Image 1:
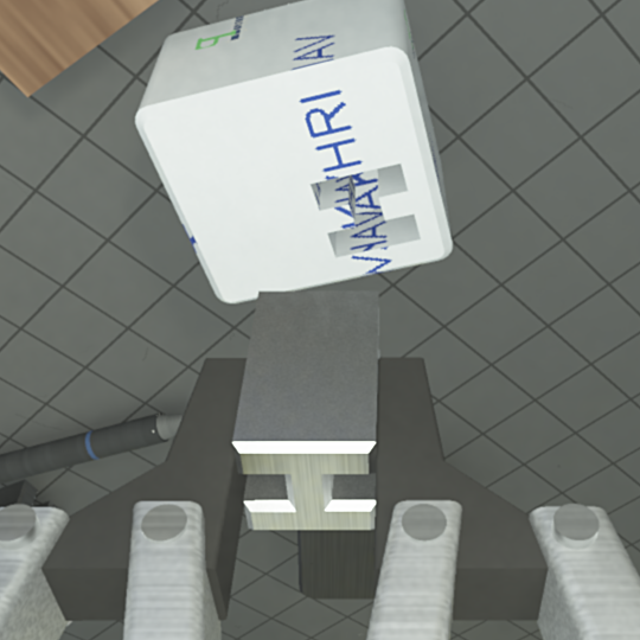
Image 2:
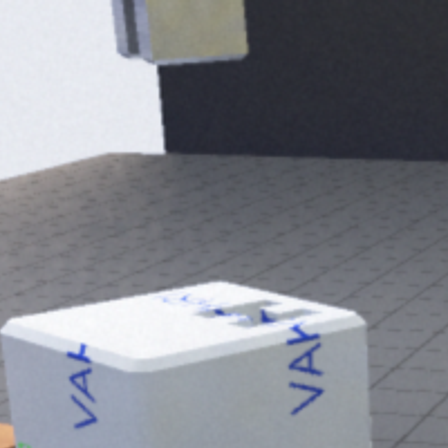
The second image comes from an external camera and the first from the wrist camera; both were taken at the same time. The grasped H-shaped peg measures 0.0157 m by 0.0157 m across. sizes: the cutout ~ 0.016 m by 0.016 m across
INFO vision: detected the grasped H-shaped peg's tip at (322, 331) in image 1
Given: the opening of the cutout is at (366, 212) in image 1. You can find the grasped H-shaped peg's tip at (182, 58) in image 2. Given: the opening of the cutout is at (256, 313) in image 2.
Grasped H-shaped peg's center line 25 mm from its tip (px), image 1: (309, 473)
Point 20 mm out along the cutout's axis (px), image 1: (368, 281)
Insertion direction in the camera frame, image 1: [-0.03, -0.67, 0.74]
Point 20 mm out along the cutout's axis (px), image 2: (247, 192)
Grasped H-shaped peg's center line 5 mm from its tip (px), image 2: (179, 25)
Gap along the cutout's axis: 41 mm
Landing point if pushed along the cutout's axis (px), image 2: (203, 310)
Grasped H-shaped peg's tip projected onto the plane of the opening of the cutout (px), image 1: (328, 177)

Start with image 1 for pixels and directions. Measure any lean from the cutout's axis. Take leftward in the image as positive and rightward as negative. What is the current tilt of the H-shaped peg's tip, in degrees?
-2°

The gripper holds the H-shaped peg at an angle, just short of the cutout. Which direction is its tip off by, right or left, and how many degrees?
Right, 2 degrees

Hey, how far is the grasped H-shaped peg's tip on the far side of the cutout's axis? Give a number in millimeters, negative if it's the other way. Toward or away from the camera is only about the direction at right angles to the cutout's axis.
-7

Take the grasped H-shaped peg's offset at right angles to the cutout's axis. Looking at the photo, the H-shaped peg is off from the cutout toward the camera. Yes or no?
Yes

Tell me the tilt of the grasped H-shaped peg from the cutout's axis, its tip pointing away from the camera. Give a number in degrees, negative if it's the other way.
-1

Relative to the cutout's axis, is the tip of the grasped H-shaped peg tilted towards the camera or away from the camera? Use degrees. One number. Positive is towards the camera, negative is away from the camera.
1

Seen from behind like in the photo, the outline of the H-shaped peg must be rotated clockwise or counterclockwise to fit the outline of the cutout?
counterclockwise

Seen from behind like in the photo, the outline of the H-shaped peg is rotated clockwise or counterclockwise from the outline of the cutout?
clockwise

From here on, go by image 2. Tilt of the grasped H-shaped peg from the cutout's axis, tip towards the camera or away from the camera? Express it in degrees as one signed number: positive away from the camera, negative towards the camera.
2

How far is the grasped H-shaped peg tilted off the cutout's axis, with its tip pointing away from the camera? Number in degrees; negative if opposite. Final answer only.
2
